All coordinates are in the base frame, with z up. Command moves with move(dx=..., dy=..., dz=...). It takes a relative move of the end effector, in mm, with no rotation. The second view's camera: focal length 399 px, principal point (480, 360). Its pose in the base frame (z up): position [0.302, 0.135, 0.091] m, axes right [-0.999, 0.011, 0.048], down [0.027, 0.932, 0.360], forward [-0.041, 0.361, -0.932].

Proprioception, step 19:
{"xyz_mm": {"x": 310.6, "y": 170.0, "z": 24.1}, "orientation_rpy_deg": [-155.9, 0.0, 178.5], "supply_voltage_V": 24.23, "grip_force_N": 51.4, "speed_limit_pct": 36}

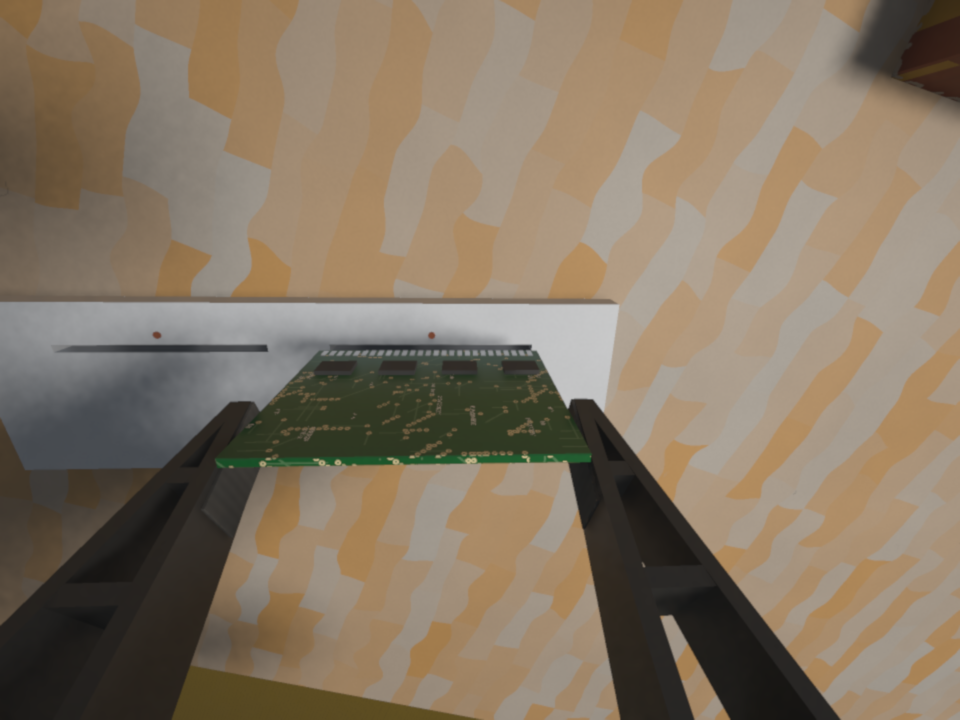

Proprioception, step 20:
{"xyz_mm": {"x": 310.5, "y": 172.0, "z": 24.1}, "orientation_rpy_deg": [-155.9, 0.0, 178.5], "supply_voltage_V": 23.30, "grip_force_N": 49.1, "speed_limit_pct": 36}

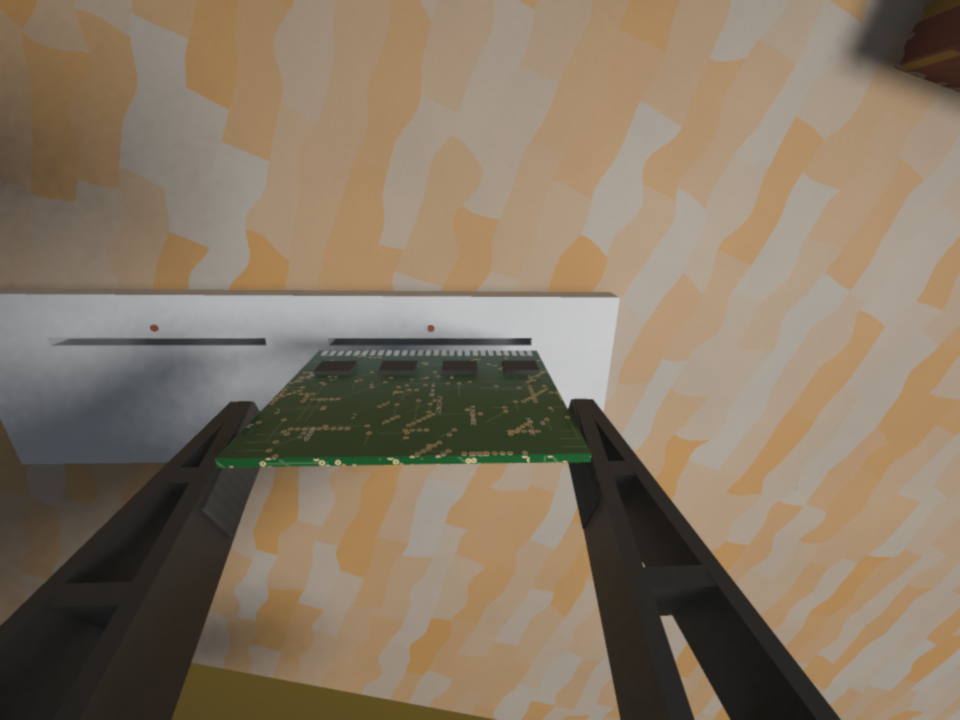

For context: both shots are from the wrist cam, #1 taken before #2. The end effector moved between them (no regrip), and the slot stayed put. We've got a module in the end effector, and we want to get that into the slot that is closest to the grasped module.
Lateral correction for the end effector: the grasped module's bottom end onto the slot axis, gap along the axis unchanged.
move(dx=0.1, dy=-0.2, dz=0.0)

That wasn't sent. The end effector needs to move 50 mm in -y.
move(dx=0.0, dy=-50.0, dz=0.0)
